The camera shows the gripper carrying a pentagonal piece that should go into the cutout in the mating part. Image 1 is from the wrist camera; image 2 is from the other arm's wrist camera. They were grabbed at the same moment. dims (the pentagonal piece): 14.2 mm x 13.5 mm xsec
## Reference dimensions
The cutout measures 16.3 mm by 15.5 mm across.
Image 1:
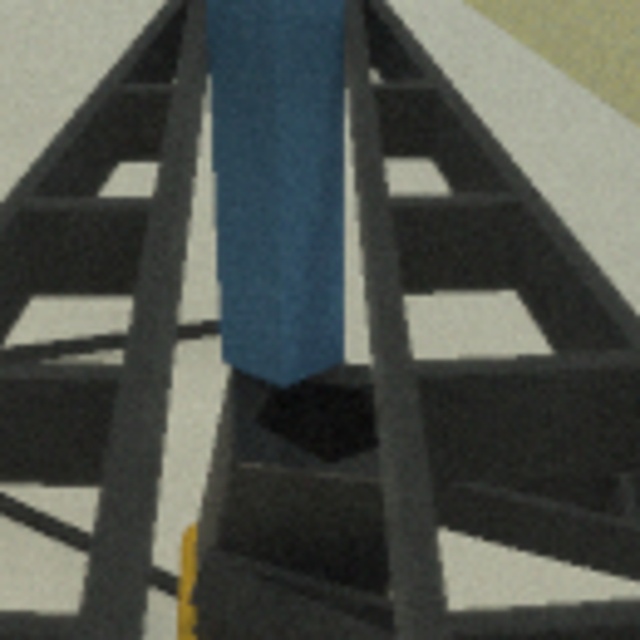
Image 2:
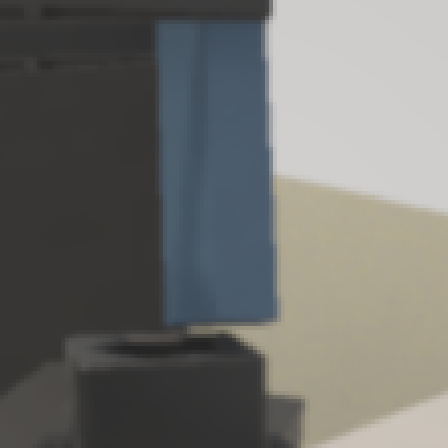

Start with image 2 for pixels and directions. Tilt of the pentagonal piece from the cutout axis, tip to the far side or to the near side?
near side

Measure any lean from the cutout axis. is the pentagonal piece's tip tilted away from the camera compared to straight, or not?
no

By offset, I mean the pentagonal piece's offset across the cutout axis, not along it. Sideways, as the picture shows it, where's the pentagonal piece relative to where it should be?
Too far right

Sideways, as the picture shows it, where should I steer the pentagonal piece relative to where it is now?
Further left

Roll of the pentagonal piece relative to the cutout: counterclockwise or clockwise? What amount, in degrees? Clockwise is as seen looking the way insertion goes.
2° clockwise

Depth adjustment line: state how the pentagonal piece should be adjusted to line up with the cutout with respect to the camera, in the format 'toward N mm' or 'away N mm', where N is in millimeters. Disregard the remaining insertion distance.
toward 6.4 mm

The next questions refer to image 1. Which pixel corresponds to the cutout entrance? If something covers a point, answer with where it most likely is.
(325, 413)

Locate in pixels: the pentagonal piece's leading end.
(283, 350)

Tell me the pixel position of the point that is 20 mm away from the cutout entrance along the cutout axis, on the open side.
(362, 266)

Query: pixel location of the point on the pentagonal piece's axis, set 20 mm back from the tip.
(279, 201)

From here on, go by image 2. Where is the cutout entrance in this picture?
(160, 346)

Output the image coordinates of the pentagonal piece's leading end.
(224, 323)

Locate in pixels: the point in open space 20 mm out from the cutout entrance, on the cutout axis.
(157, 181)

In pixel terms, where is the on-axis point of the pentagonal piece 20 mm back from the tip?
(219, 168)

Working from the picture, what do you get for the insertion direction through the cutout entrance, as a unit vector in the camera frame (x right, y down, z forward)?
[0.02, 0.98, 0.18]

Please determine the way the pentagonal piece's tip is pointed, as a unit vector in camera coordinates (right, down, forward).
[0.03, 1.00, -0.02]

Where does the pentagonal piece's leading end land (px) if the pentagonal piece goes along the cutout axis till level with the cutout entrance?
(224, 337)

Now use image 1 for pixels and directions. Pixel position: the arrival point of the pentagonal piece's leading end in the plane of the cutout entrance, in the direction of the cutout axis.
(280, 362)

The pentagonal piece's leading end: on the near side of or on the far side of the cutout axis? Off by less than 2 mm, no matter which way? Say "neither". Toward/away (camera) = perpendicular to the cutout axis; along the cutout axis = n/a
far side

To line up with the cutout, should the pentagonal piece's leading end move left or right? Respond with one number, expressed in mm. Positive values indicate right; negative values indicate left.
6.4

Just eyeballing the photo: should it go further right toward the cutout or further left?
It should go further right.
